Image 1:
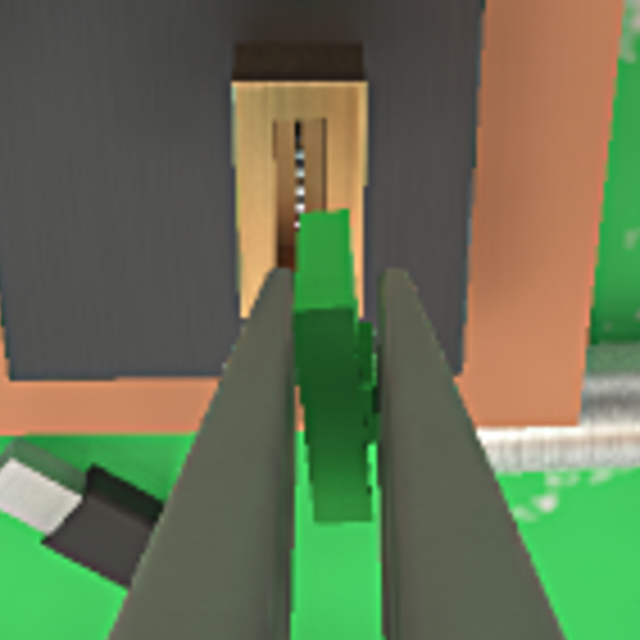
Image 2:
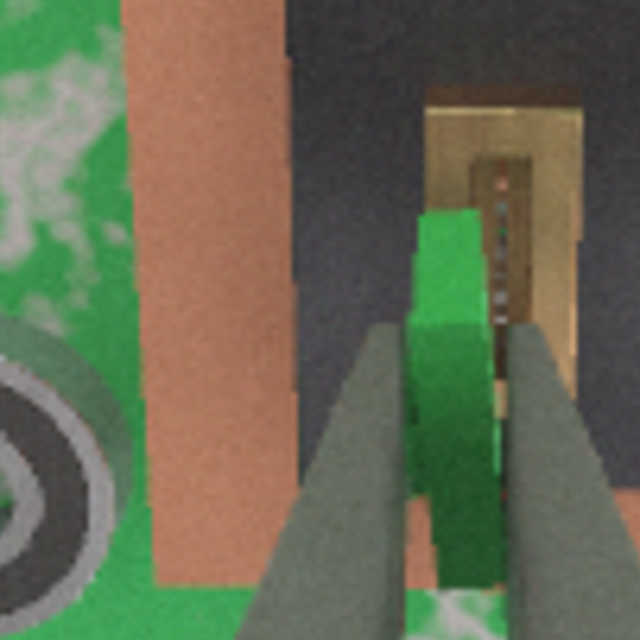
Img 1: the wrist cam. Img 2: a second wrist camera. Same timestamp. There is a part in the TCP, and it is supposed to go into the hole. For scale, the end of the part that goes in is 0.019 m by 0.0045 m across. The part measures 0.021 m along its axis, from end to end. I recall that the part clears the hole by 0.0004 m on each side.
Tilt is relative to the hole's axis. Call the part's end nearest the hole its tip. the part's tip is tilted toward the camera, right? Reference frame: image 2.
yes

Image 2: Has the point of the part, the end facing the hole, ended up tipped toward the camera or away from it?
Toward the camera

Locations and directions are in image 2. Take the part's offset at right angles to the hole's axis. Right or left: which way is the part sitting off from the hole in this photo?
left

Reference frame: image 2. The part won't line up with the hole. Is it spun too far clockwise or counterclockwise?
It's spun 5° too far counterclockwise.

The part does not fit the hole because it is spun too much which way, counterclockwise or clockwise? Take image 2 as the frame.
counterclockwise

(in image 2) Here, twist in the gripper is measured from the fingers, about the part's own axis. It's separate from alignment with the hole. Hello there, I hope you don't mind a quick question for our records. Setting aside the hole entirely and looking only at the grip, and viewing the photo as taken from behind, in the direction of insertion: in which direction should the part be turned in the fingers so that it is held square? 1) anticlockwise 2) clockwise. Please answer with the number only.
2

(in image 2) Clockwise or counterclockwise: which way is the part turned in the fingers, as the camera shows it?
counterclockwise

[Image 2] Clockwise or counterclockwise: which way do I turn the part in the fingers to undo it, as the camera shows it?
clockwise

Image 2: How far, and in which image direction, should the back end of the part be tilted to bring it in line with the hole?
2° to the left
